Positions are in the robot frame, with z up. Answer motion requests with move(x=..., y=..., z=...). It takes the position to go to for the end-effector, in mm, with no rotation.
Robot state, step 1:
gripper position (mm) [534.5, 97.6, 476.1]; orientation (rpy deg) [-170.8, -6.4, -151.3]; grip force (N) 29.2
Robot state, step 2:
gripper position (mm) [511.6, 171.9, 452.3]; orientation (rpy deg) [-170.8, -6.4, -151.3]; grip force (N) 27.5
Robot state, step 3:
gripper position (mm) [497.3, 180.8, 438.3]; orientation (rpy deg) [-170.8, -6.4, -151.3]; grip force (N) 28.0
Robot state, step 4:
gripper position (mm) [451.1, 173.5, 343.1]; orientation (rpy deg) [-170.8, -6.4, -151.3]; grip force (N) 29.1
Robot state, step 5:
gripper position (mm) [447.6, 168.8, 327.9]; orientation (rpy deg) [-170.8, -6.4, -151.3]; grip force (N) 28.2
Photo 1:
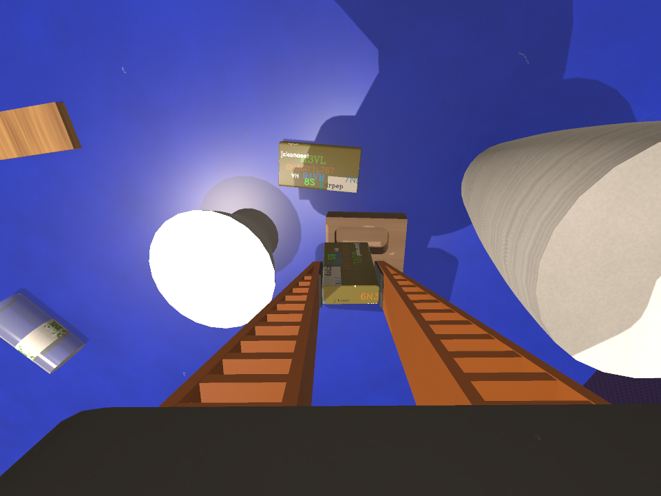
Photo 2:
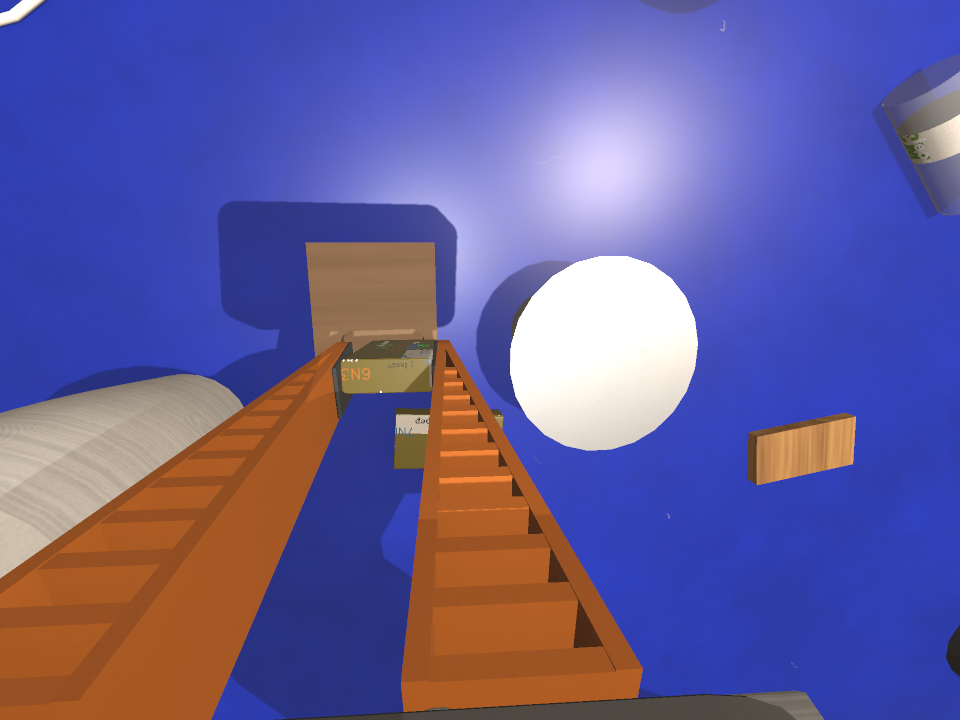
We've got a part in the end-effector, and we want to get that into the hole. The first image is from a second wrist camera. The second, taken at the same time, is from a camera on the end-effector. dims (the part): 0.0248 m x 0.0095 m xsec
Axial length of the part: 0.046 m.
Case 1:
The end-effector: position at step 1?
[534.5, 97.6, 476.1]
